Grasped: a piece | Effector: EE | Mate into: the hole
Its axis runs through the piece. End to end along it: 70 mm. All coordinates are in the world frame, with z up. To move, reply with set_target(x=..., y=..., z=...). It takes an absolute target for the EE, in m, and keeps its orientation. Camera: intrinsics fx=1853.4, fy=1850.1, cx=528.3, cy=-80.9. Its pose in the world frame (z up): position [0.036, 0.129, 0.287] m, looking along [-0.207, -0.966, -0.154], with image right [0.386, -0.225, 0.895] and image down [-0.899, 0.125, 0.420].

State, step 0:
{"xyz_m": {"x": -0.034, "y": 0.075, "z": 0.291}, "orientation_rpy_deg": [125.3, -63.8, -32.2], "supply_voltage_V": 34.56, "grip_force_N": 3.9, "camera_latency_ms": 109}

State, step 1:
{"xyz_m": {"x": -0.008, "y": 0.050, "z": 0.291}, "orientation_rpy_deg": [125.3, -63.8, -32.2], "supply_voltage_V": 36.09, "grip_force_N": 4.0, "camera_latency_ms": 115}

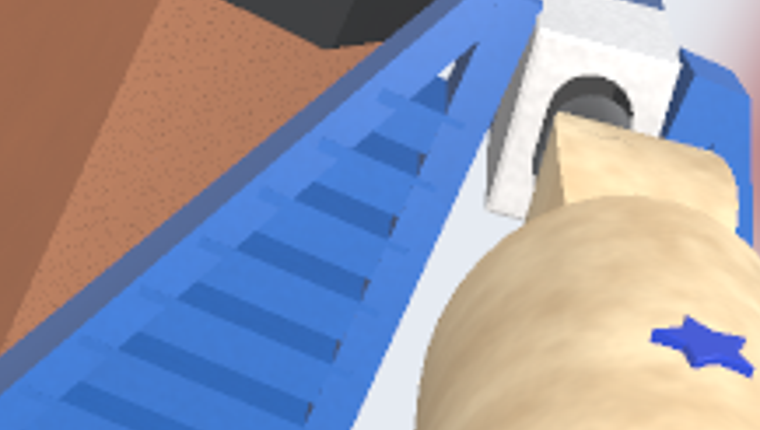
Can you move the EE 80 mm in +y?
set_target(x=-0.008, y=0.130, z=0.291)
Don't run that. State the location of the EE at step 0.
{"x": -0.034, "y": 0.075, "z": 0.291}
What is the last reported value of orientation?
[125.3, -63.8, -32.2]
